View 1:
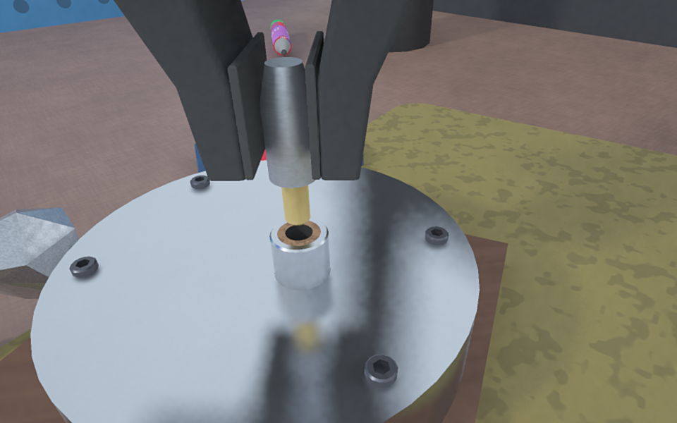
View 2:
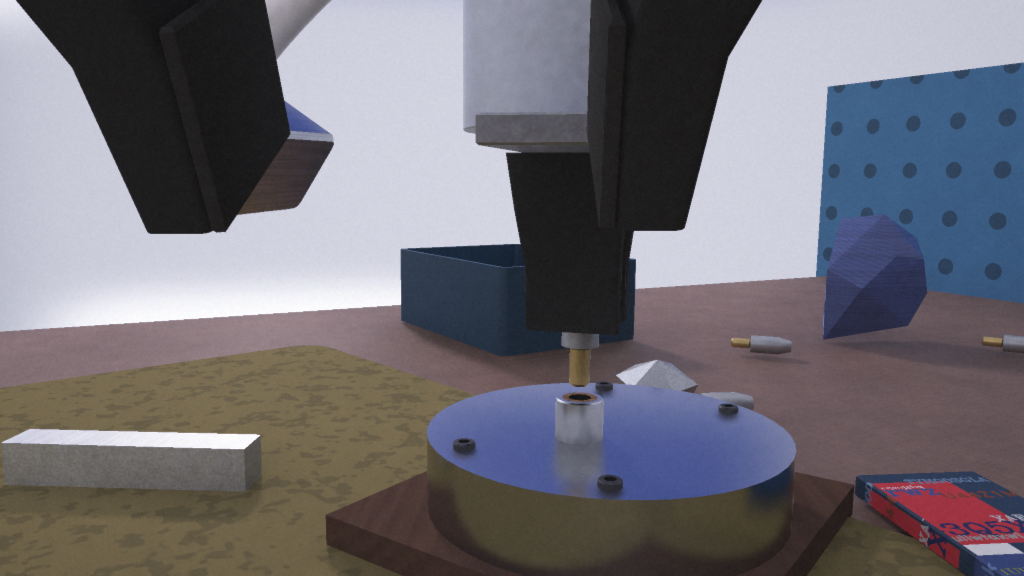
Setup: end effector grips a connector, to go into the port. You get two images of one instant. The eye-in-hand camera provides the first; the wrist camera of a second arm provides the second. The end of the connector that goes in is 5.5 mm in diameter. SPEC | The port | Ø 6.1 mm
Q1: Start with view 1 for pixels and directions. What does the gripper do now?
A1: It's lined up and straight, so slide it straight in.
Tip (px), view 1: (298, 220)
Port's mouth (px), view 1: (299, 232)
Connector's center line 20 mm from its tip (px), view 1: (290, 133)
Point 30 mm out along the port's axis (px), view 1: (286, 98)
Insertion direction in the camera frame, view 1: [0.02, 0.83, 0.56]
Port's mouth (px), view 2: (579, 397)
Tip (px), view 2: (579, 385)
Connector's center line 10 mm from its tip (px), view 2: (580, 348)
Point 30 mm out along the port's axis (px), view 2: (582, 287)
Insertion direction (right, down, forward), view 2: [-0.01, 0.99, 0.14]
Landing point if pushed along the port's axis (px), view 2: (579, 397)
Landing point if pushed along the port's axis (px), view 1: (299, 232)
